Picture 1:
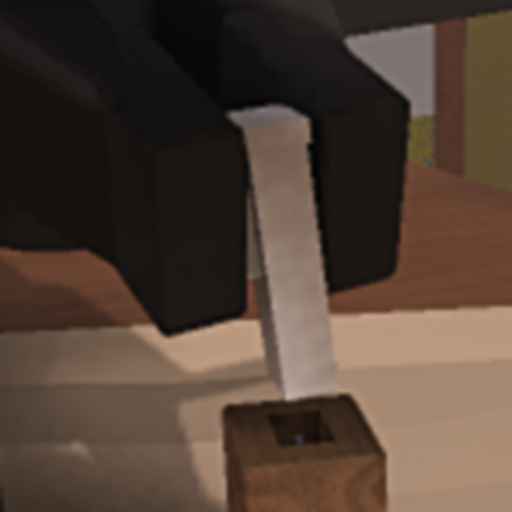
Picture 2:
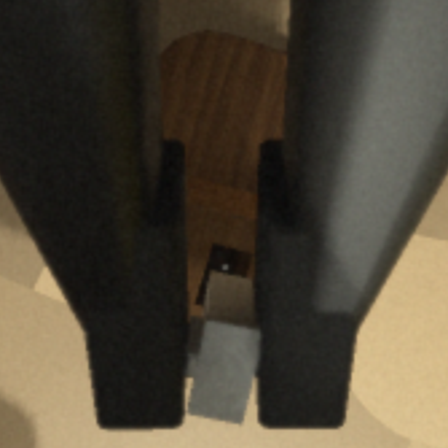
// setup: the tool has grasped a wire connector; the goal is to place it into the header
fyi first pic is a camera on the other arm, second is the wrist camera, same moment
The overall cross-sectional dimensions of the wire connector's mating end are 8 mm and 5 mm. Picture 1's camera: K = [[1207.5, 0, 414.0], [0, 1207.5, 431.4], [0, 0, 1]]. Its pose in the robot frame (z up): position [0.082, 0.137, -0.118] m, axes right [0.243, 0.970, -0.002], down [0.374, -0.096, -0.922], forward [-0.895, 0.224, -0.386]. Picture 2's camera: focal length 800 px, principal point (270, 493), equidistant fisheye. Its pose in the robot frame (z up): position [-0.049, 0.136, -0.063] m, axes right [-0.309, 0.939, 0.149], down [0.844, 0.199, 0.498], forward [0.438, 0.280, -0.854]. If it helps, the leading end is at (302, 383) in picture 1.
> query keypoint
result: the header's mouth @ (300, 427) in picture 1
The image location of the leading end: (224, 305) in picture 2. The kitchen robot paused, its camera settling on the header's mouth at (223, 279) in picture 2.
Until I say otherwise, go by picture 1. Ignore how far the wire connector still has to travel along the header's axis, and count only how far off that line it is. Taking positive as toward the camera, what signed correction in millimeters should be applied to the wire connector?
-2.0 mm

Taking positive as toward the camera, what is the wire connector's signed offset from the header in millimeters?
+2.0 mm

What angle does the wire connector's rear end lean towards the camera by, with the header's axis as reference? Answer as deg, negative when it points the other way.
1

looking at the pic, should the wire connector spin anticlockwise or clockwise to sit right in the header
clockwise

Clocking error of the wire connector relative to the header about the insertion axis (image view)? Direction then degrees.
CCW 5 deg

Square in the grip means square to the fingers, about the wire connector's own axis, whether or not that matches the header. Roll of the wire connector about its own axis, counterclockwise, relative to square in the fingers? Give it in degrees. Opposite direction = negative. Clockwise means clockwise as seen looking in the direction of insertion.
-12

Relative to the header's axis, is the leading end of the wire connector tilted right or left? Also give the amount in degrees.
6 degrees right

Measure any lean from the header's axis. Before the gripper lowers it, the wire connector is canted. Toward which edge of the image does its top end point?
Left
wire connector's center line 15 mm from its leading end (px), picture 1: (280, 228)
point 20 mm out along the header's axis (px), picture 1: (291, 225)
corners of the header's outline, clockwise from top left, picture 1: (266, 414), (320, 409), (335, 441), (278, 447)
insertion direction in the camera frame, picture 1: [0.00, 0.92, 0.39]
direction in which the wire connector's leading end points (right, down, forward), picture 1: [0.10, 0.91, 0.40]
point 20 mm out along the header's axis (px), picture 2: (241, 327)
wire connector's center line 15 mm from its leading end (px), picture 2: (224, 342)
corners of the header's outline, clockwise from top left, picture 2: (213, 242), (253, 254), (234, 314), (194, 304)
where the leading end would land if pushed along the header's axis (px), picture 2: (220, 293)
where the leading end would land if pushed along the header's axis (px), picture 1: (304, 435)

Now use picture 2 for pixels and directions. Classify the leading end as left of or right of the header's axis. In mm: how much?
1.1 mm left

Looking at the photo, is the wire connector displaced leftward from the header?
Yes
